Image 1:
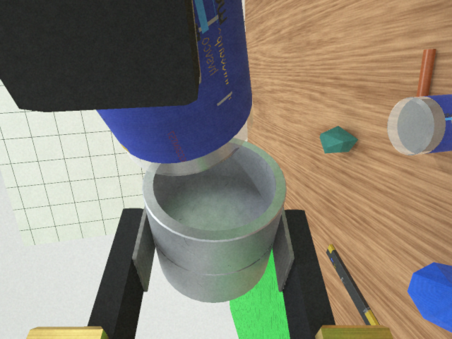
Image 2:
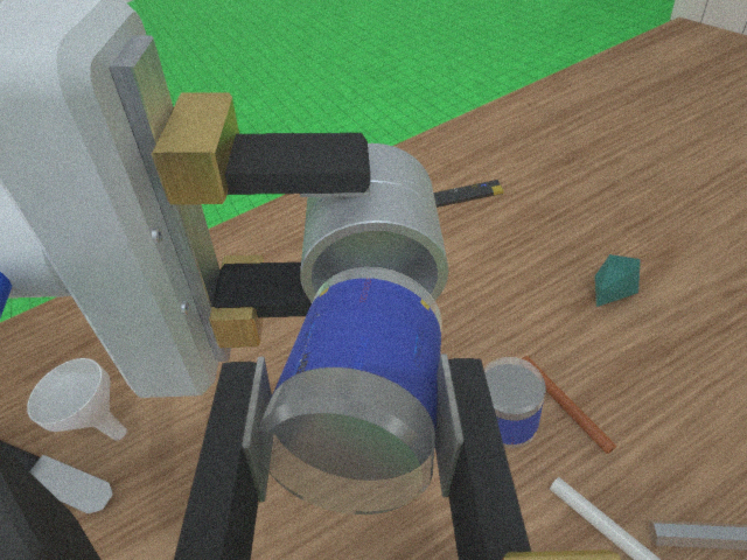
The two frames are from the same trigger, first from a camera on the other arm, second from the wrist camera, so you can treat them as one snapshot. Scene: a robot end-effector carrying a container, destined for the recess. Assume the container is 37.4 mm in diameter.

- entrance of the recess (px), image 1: (215, 179)
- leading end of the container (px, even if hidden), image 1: (189, 124)
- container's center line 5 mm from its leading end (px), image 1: (184, 112)
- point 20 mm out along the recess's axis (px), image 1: (215, 132)
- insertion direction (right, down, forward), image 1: [-0.03, 0.71, 0.70]
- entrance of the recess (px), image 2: (374, 279)
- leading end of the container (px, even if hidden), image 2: (376, 317)
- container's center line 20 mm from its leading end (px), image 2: (365, 366)
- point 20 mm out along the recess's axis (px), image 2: (377, 326)
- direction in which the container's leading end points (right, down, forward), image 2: [0.16, -0.56, 0.81]
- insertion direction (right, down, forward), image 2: [-0.03, -0.72, 0.69]
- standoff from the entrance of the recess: 2.29 cm
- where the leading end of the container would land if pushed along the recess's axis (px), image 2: (373, 262)
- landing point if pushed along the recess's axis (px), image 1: (192, 179)
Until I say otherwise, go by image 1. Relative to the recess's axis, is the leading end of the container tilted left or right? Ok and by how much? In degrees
right, 12°
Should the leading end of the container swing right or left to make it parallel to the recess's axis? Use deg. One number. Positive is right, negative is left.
-12
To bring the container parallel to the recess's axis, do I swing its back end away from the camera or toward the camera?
away
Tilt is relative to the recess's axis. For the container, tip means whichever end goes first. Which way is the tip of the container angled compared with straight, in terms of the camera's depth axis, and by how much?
Away from the camera, 11°
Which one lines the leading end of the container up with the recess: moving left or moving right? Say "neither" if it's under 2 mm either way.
right
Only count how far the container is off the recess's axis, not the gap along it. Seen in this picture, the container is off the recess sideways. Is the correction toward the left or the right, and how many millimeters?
Toward the right, 7.6 mm
